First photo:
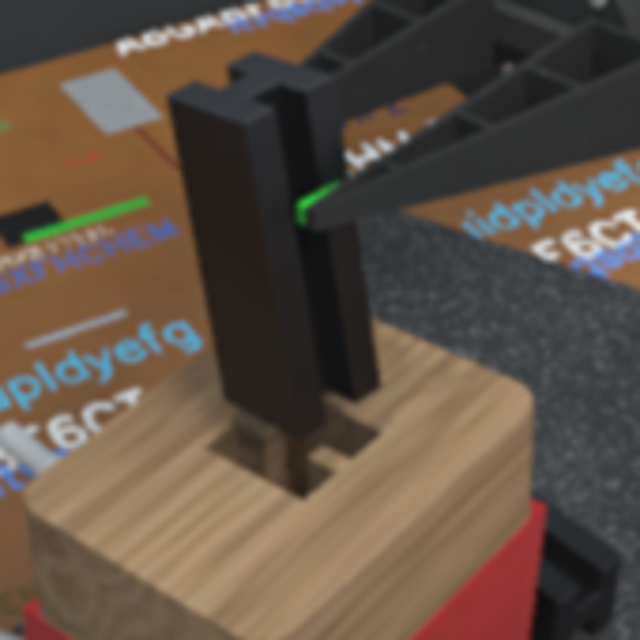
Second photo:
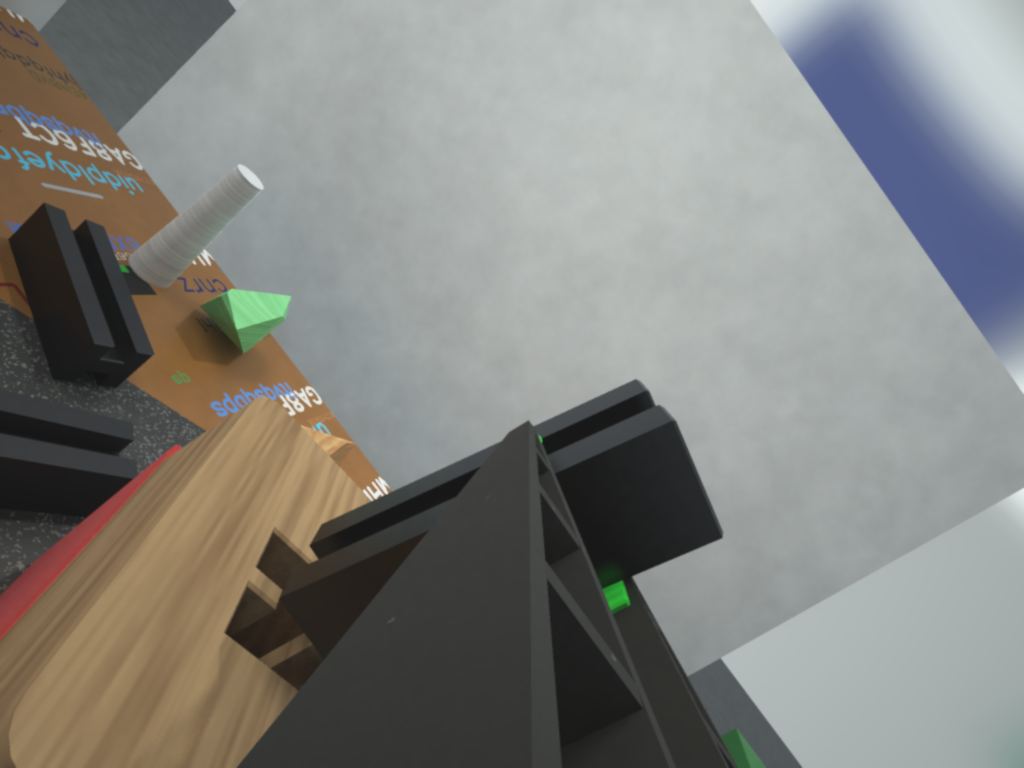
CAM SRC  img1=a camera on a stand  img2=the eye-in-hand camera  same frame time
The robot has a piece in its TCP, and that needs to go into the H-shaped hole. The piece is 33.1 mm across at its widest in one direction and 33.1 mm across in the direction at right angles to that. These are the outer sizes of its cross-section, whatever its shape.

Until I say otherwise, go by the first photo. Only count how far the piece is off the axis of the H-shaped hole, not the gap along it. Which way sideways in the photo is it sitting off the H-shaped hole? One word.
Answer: right

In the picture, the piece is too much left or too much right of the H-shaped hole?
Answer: Too much right

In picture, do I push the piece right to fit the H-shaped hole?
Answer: No

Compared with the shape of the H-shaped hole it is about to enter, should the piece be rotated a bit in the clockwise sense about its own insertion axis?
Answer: No

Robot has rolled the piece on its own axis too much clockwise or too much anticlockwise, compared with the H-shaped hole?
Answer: clockwise

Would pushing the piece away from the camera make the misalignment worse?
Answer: Yes

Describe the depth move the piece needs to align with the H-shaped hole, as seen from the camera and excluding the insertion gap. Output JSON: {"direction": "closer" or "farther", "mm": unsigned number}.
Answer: {"direction": "closer", "mm": 3}

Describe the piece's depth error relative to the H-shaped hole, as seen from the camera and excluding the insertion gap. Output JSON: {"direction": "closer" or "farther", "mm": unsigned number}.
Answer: {"direction": "farther", "mm": 3}

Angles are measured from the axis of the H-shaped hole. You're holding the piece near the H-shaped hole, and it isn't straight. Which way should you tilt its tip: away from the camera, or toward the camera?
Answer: away

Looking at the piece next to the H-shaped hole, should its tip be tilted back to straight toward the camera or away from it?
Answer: Its tip should be tilted back away from the camera.

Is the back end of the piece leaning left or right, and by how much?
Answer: Left, 6°

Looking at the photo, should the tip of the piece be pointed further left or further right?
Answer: It should be pointed further left.
